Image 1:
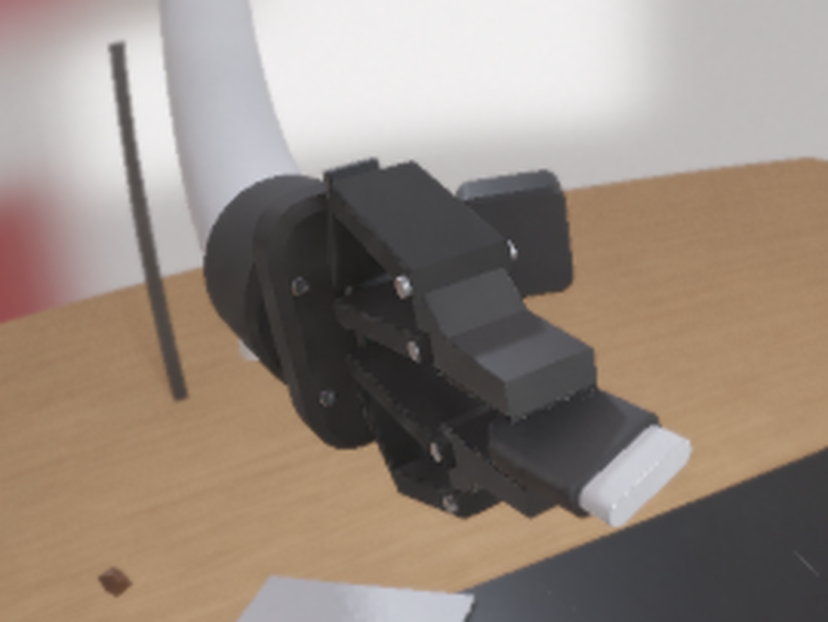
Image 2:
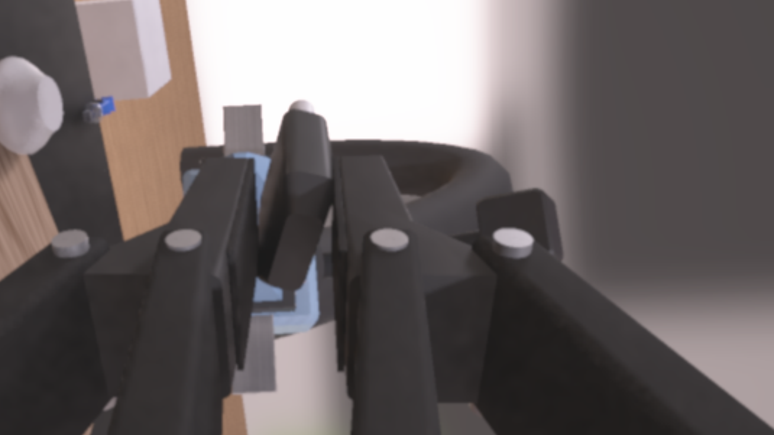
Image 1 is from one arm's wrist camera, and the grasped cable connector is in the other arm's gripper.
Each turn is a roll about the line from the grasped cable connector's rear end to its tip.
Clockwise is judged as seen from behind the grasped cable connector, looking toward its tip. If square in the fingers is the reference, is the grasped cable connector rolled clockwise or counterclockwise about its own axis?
Clockwise
